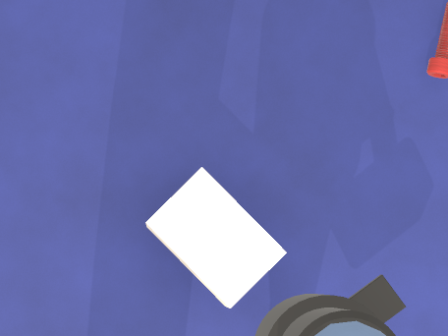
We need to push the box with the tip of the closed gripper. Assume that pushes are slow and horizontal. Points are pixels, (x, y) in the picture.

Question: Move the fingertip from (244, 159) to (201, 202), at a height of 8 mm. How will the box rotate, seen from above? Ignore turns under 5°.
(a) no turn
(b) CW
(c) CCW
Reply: c
